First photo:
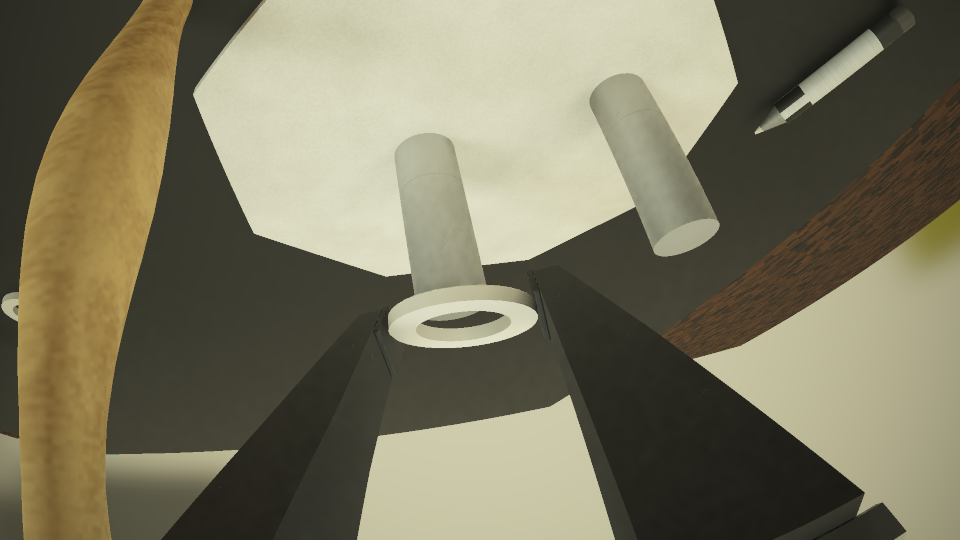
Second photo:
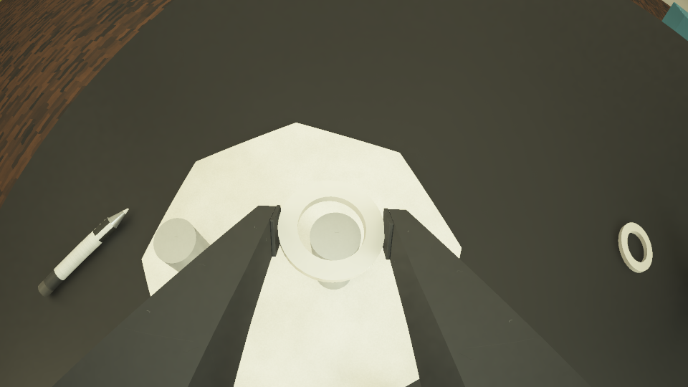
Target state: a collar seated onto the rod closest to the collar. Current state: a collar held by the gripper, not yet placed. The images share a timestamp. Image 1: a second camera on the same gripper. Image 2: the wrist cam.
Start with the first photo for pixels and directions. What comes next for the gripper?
Tilt the collar's rear end 6° right, pivoting on its leading end. Then guide it straight on.

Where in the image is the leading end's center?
[462, 313]

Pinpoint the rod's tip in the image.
[453, 306]

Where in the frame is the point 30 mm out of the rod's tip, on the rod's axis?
[474, 409]

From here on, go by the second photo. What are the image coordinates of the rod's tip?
[335, 235]

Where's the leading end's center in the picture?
[331, 231]

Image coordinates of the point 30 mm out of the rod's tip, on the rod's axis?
[337, 203]

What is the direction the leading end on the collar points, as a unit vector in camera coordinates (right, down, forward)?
[-0.13, 0.46, 0.88]

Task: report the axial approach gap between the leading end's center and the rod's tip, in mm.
2.2

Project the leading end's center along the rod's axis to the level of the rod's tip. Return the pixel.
[330, 233]

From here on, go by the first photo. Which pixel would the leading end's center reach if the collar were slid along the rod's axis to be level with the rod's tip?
[460, 306]
